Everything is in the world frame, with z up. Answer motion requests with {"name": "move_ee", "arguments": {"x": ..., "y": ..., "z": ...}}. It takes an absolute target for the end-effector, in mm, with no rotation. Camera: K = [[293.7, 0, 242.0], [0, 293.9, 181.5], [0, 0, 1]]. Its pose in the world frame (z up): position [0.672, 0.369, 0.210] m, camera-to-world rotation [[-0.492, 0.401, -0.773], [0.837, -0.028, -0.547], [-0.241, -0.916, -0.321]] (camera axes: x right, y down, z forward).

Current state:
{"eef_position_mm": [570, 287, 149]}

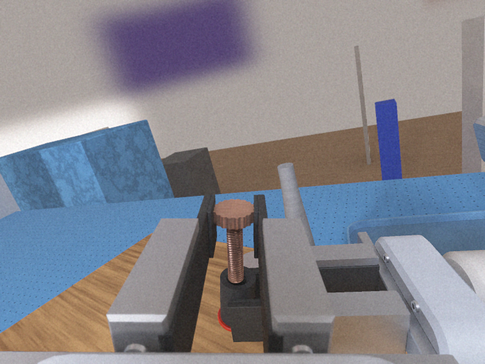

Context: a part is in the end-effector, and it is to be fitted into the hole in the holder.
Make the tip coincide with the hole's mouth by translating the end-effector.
{"name": "move_ee", "arguments": {"x": 568, "y": 287, "z": 148}}

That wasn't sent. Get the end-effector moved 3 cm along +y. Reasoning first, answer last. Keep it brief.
Now at [570, 287, 149]
Move by [0, 30, 0]
x: 570 + 0 = 570
y: 287 + 30 = 317
z: 149 + 0 = 149
Answer: {"name": "move_ee", "arguments": {"x": 570, "y": 317, "z": 149}}
